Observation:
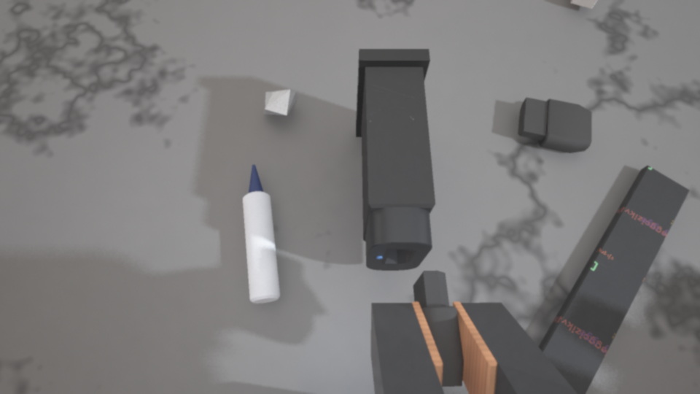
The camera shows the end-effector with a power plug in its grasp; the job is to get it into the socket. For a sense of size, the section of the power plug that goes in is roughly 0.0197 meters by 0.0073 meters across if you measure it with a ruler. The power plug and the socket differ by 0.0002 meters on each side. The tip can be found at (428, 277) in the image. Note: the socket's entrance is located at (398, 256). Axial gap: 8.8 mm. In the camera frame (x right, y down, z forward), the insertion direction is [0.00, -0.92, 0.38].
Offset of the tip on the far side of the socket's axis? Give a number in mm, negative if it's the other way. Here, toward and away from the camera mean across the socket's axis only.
-6.4

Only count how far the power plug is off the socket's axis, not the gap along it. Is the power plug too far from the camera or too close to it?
Too close to the camera, by 6.4 mm.

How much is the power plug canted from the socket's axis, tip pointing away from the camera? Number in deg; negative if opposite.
1.7

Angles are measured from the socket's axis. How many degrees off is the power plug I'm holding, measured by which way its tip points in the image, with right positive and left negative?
-1.7°

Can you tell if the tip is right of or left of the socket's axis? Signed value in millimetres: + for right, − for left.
9.5
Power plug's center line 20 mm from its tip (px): (436, 344)
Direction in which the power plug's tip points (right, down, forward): [-0.03, -0.91, 0.41]
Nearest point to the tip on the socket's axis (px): (399, 282)
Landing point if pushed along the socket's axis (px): (426, 251)
